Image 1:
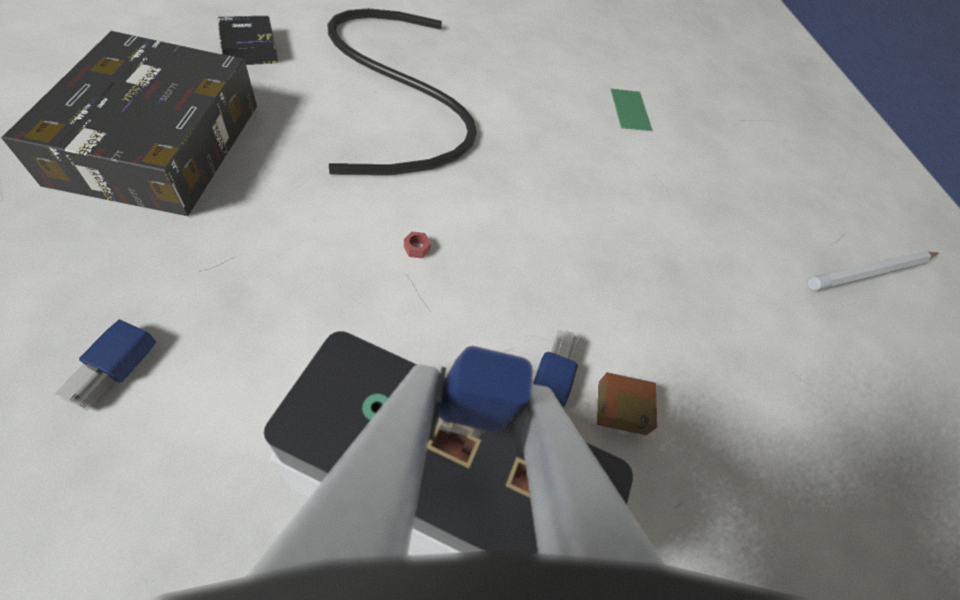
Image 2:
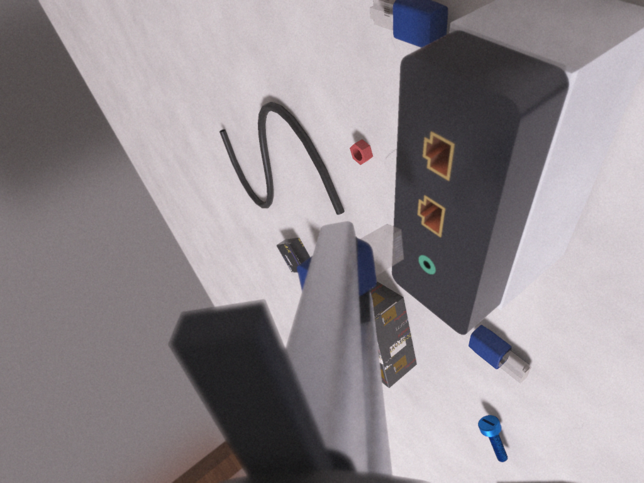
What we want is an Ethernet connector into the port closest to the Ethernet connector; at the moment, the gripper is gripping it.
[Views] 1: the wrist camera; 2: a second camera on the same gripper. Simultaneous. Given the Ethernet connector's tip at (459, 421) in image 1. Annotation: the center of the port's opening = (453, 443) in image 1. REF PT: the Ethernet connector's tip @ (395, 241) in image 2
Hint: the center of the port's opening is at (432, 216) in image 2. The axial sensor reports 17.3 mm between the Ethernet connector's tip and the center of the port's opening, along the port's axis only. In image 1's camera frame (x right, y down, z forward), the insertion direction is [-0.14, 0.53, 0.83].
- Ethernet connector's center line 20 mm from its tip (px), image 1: (477, 398)
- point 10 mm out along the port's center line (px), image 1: (457, 433)
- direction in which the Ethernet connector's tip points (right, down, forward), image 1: [-0.25, 0.48, 0.84]
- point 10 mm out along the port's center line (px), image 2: (412, 230)
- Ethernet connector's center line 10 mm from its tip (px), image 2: (374, 253)
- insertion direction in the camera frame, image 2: [0.77, -0.50, 0.39]
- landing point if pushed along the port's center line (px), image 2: (431, 216)
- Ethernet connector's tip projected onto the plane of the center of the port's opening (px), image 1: (453, 440)

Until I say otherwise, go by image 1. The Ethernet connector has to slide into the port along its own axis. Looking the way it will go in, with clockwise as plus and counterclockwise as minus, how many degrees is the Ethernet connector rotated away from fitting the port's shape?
-16°

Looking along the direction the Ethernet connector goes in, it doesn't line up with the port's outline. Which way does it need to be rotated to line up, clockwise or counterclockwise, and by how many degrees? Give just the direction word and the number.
clockwise 16

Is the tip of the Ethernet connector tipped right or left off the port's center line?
left

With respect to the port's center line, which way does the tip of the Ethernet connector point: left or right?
left

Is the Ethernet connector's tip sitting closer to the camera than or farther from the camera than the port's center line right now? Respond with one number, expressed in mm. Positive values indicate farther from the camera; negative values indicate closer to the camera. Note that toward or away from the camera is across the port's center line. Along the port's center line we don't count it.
+0.9

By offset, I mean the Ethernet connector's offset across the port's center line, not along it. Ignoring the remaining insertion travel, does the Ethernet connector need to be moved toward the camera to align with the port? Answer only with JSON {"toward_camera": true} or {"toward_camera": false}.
{"toward_camera": true}

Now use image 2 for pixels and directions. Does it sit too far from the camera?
Yes.

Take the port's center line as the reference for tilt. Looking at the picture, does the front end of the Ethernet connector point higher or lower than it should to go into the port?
lower

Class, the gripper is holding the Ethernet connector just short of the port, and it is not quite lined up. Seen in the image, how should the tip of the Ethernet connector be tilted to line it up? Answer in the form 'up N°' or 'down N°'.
up 4°

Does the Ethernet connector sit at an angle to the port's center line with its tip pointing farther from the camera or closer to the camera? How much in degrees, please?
6 degrees farther

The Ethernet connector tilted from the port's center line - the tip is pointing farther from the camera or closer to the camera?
farther
